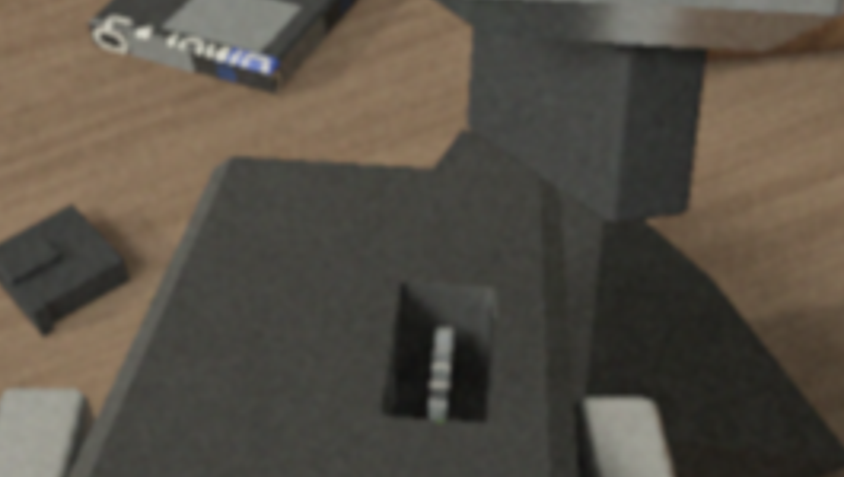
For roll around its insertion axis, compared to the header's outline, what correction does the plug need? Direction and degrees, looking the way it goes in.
Clockwise 28°
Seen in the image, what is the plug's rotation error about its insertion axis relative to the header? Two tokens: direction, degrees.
anticlockwise 28
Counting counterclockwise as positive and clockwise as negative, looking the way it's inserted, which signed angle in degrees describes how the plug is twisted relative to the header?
28°
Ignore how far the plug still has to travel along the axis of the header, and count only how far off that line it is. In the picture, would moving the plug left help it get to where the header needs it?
Yes
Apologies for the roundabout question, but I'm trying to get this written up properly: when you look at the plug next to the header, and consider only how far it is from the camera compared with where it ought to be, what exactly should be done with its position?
Move it closer to the camera
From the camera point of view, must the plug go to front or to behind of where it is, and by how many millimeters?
To front, 8.5 mm
